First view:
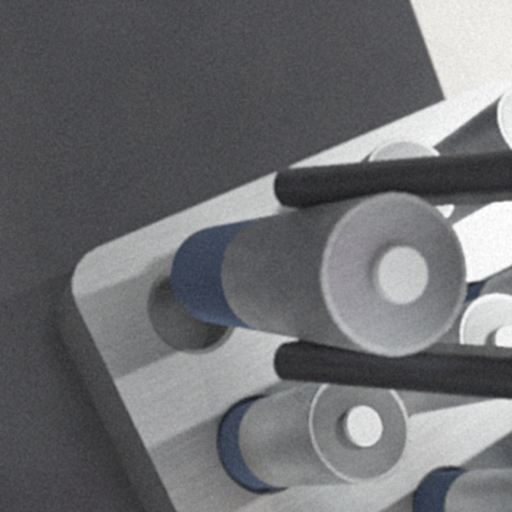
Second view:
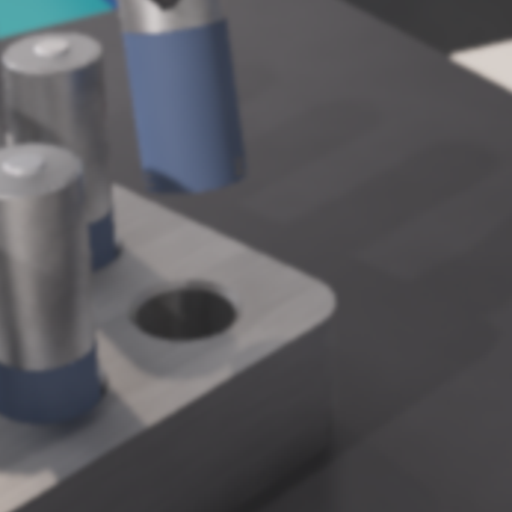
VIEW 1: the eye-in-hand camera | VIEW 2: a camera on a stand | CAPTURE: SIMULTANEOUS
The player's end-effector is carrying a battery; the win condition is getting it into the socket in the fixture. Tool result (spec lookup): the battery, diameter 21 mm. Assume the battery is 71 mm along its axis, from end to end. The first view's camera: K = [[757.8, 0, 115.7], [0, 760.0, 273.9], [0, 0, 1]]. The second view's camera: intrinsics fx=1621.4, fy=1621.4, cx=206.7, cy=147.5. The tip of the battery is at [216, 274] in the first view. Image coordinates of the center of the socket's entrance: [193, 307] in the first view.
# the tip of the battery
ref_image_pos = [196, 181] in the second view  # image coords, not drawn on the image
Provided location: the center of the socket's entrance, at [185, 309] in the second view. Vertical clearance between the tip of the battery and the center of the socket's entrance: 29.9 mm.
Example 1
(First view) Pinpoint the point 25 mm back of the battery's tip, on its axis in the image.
[260, 274]
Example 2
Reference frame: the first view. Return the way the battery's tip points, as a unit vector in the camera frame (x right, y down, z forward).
[-0.20, 0.00, 0.98]
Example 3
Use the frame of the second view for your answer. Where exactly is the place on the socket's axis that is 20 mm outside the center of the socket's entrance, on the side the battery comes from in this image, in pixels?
[181, 227]
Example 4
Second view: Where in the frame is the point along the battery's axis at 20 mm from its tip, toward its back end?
[183, 85]
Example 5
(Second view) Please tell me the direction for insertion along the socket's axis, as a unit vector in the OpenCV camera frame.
[0.04, 0.89, 0.45]
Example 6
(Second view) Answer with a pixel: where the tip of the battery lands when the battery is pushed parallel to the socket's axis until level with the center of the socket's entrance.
[202, 306]
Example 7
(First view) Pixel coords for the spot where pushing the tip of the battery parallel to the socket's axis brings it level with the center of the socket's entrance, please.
[179, 307]
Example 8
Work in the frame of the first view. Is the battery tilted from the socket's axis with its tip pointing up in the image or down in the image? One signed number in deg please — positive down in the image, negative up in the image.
-16.1
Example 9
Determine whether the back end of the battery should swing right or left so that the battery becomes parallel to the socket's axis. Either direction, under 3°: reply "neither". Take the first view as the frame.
neither
